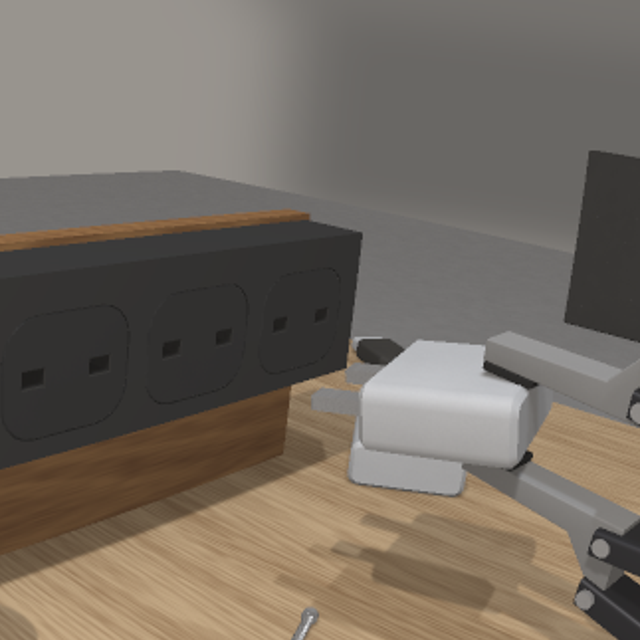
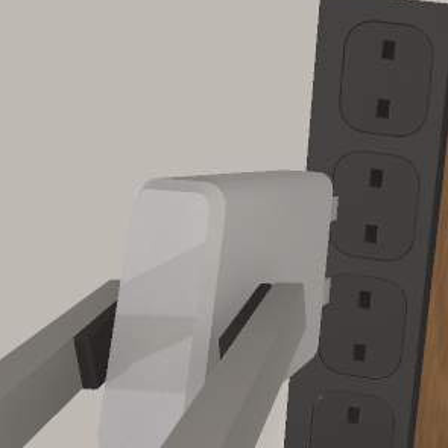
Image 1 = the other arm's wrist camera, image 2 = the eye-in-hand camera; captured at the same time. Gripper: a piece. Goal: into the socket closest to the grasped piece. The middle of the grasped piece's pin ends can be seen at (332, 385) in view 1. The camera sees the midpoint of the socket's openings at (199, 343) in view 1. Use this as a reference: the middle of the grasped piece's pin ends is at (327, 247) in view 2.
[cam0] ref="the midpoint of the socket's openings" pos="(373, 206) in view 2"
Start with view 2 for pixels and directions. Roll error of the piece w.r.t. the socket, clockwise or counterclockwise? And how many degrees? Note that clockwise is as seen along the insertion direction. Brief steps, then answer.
Across its tip, its midline runs from (322, 301) to (332, 196)
Matched to the socket, that would run from (318, 300) to (336, 196)
So it's rolled about 5° counterclockwise
Final answer: 5 degrees counterclockwise

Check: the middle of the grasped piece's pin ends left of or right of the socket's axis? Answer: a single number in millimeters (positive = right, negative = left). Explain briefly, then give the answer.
Tip at (327, 247), socket at (373, 206)
Gap along the axis ≈ 45.7 mm
Pushed straight in, it lands at (374, 195)
Its miss has a component of 1.5 px right
Scale that way ≈ 2.59 px/mm
Offset = 1.5 / 2.59 = 0.6 mm
Final answer: +0.6

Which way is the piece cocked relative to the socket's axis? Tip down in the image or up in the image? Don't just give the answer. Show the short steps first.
Tip at (327, 247)
50 mm back along its center line: (183, 308)
If it were straight, that would be at (211, 376)
The difference has a component of 61.5 px up in the image
At about 5.59 px/mm, that's 61.5 / 5.59 = 11.0 mm
Its back end leans asin(11.0 / 50) = 13° that way, so its tip points down in the image
Final answer: Down

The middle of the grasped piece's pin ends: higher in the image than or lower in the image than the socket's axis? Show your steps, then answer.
Tip at (327, 247), socket at (373, 206)
Gap along the axis ≈ 45.7 mm
Pushed straight in, it lands at (374, 195)
Its miss has a component of 11.1 px up in the image
Scale that way ≈ 2.56 px/mm
Offset = 11.1 / 2.56 = 4.3 mm
Final answer: Higher

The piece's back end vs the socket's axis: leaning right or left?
Left
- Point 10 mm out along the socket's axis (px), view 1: (224, 352)
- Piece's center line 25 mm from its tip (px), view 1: (421, 395)
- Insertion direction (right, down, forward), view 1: [-0.72, -0.21, 0.67]
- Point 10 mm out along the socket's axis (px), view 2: (365, 216)
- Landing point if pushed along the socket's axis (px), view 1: (209, 341)
